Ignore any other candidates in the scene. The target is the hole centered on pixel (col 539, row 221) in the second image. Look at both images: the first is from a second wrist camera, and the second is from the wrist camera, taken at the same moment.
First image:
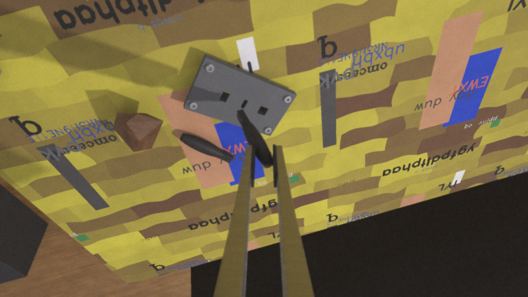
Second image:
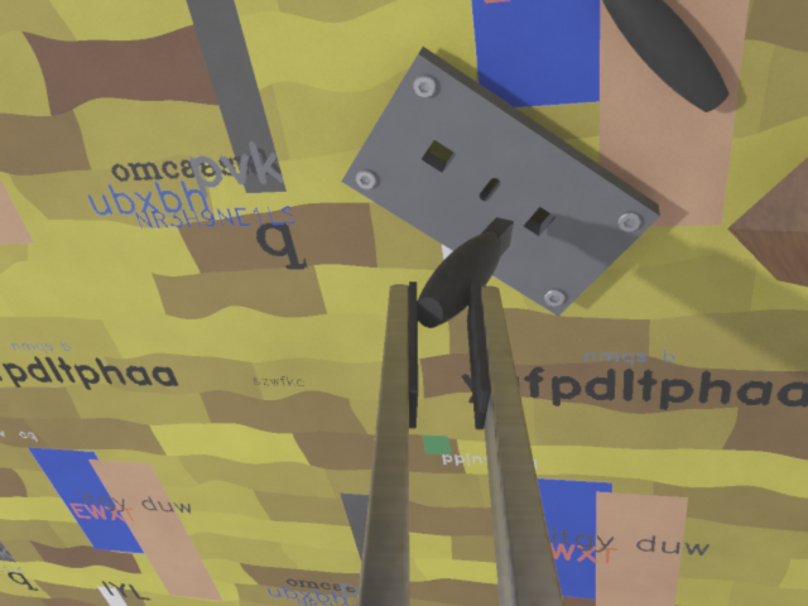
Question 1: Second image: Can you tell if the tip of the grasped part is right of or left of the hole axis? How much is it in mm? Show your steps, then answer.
Tip at (503, 231), hole at (539, 221)
Gap along the axis ≈ 15.6 mm
Pushed straight in, it lands at (509, 201)
Its miss has a component of 32.9 px left
Scale that way ≈ 3.72 px/mm
Offset = 32.9 / 3.72 = 8.8 mm
Answer: 8.8 mm left
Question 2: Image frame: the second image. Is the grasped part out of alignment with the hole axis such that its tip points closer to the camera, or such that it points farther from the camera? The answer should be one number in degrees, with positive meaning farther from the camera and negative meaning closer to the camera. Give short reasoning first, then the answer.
Tip at (503, 231)
30 mm back along its center line: (462, 275)
If it were straight, that would be at (491, 301)
The difference has a component of 18.3 px closer to the camera
At about 3.68 px/mm, that's 18.3 / 3.68 = 5.0 mm
Its tail end leans asin(5.0 / 30) = 10° that way, so its tip points farther from the camera
Answer: 10
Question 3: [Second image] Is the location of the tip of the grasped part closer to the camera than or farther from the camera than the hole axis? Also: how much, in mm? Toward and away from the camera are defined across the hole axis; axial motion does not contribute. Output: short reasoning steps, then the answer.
The second image: tip at (503, 231), hole at (539, 221)
The first image: tip at (239, 113), hole at (224, 97)
Let g be the gap along the axis, d the offset away from the second image's camera, and s the offset to the right in the second image
s ≈ -8.8 mm
In the second image it looks 3.1 mm out along the axis: 0.5 g + 0.86 d + 0.04 s = 3.1
In the first image it looks 13.0 mm out along the axis: 0.51 g - 0.86 d - 0.07 s = 13.0
Solving: g = 15.7 mm, d = -5.1 mm
Answer: 5.1 mm closer
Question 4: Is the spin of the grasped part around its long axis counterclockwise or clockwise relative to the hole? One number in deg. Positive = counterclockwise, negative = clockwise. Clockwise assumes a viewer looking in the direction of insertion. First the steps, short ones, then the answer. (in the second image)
Across its tip, its midline runs from (495, 228) to (512, 233)
Matched to the hole, that would run from (496, 225) to (510, 236)
So it's rolled about 28° counterclockwise
Answer: 28
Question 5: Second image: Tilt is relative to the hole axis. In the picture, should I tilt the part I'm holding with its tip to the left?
Yes
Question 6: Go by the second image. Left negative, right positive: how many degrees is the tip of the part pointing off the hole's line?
13°
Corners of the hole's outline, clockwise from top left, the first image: (223, 91), (230, 94), (225, 102), (218, 100)
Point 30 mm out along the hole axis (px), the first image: (229, 120)
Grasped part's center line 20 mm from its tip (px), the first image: (250, 132)
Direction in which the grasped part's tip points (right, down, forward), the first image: [-0.42, -0.71, 0.57]
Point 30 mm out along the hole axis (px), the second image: (532, 284)
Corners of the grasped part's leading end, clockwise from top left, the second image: (497, 216), (514, 220), (510, 245), (493, 241)
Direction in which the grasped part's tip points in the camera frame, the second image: [0.41, -0.41, 0.81]
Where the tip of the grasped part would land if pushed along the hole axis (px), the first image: (236, 101)
